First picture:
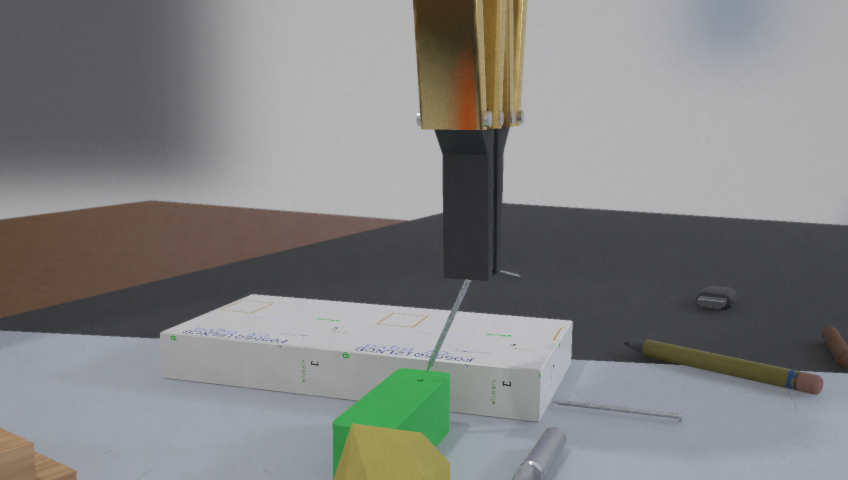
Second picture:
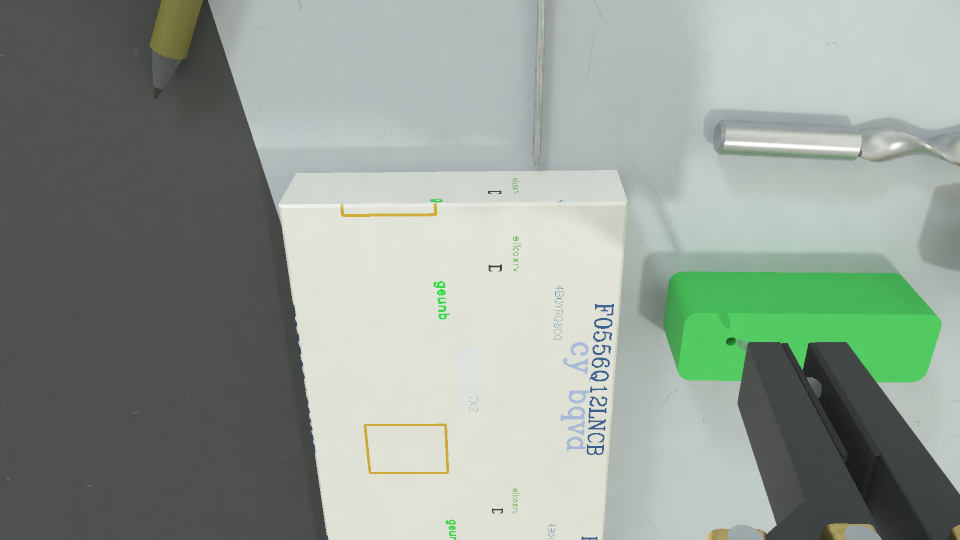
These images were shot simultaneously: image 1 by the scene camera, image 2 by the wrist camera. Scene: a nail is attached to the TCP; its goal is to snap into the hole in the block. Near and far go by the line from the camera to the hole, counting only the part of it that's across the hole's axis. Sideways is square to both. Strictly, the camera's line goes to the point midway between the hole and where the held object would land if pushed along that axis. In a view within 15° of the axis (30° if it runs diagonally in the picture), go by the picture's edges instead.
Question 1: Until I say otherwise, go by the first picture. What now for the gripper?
Swing the nail's tail end 22° to the left and 7° further from the camera, pivoting on its tip. Move the nail 2.2 mm to the left and 1.0 mm further from the camera. Then push it straight in.

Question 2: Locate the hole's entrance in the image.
[420, 380]

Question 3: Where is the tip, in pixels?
[426, 371]

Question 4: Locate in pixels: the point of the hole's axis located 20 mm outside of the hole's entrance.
[420, 322]

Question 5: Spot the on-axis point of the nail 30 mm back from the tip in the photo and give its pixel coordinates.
[462, 292]

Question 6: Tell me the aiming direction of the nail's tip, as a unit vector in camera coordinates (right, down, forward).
[-0.38, 0.89, 0.25]

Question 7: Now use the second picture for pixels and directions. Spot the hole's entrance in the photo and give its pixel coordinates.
[731, 341]

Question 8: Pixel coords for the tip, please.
[737, 340]

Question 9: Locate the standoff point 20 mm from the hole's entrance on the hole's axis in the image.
[754, 392]

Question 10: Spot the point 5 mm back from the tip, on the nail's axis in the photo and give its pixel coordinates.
[743, 344]

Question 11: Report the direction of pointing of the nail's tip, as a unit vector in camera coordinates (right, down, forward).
[0.03, -0.10, 0.99]

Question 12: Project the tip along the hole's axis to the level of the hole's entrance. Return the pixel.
[733, 332]

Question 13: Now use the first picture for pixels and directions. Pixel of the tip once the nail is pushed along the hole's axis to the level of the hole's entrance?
[426, 381]

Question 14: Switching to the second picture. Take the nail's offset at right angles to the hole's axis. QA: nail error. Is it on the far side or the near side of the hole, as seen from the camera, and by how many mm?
Near side, 2.1 mm

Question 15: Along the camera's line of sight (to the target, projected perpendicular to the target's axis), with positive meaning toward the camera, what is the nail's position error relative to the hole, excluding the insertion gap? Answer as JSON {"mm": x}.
{"mm": 2.1}

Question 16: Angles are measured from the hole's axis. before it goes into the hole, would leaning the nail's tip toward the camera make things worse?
no

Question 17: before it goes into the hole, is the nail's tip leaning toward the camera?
no

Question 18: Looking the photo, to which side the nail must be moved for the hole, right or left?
Left
